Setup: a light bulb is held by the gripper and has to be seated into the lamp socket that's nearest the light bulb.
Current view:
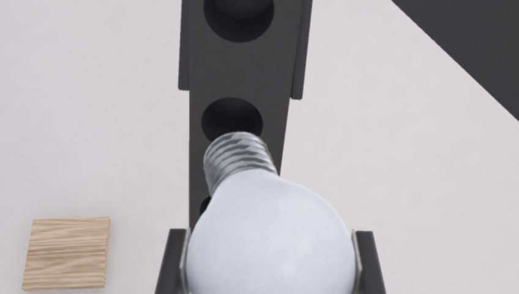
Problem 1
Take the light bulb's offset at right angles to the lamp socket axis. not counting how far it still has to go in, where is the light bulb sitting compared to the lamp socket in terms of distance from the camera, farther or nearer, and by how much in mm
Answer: nearer, 4 mm
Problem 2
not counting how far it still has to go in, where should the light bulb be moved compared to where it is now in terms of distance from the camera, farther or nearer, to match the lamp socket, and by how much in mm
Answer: farther, 4 mm
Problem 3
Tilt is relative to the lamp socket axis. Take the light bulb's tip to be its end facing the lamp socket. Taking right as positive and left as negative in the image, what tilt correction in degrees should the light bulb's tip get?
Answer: 13.9°
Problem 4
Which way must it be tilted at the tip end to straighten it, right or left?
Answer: right
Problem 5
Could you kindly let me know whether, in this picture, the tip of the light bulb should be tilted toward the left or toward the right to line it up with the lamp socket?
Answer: The tip should be tilted toward the right.
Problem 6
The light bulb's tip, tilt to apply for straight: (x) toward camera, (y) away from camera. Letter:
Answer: x
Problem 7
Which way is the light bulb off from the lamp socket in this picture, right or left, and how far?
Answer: Right, 3 mm
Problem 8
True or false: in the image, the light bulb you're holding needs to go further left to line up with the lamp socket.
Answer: True
